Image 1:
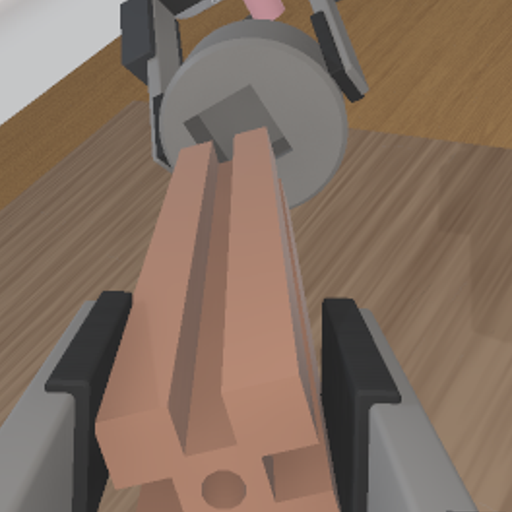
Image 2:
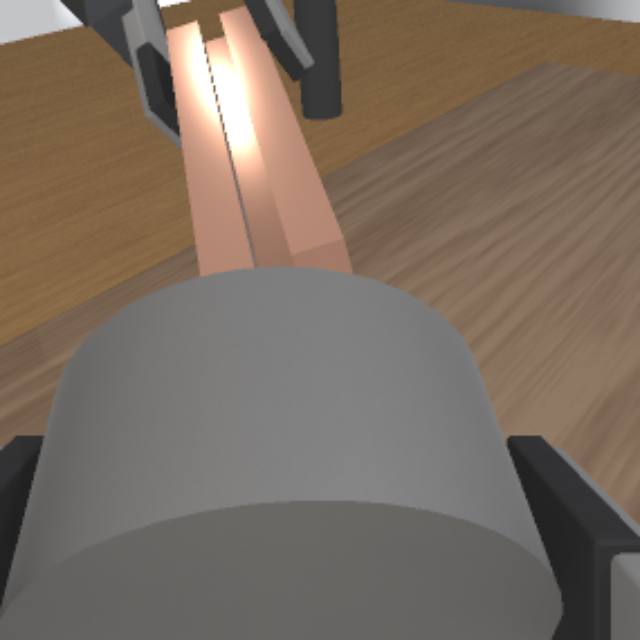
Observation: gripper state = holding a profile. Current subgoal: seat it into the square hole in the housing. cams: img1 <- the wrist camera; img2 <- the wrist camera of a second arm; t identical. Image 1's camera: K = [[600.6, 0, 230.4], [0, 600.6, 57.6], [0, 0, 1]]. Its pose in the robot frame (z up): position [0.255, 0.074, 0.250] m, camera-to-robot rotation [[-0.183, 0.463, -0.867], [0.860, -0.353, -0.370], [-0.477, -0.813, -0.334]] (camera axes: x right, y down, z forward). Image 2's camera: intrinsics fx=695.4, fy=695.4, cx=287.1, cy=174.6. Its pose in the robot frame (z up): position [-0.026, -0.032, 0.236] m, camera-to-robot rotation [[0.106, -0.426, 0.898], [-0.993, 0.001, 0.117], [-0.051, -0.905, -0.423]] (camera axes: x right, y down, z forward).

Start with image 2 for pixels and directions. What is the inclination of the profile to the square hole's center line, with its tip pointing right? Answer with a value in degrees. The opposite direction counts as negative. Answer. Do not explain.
7
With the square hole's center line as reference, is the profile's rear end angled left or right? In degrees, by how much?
7° left
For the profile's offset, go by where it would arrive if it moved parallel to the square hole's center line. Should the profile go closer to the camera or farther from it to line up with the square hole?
Closer
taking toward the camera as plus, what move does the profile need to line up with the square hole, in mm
+4.1 mm
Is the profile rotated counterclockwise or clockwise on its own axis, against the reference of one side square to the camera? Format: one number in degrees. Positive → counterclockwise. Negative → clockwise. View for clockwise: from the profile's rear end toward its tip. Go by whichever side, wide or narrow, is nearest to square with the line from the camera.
-3
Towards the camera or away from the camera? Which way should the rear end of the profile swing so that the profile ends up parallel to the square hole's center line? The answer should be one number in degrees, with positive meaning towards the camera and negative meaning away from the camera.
-2
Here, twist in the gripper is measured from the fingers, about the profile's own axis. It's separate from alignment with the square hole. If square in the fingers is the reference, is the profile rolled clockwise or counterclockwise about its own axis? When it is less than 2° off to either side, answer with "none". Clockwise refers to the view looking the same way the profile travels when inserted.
Counterclockwise
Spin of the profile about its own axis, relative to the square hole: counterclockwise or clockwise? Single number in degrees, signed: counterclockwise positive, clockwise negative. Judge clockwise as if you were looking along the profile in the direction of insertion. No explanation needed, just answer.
-17
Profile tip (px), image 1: [235, 178]
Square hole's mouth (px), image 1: [237, 136]
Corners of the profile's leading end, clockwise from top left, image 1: [180, 149], [266, 126], [288, 207], [205, 229]
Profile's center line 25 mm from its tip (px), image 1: [234, 209]
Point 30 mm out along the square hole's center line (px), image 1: [228, 170]
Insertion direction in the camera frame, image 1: [0.12, -0.26, 0.96]
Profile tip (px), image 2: [290, 308]
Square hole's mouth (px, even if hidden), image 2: [302, 409]
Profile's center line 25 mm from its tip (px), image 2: [269, 232]
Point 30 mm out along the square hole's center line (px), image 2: [290, 290]
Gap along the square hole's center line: 28.7 mm
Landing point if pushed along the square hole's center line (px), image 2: [301, 423]
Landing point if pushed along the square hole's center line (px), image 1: [243, 145]
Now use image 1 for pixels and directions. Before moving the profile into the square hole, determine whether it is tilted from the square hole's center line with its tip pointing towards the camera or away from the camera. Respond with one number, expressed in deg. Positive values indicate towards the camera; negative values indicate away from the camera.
-7
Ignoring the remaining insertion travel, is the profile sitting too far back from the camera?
Yes.
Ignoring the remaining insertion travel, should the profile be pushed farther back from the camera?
No.
